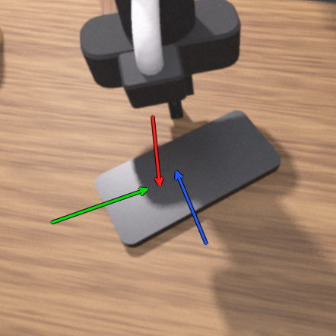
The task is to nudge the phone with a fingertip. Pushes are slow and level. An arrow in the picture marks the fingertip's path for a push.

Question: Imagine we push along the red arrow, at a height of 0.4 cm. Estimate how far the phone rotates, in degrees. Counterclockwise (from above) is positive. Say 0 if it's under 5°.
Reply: 29
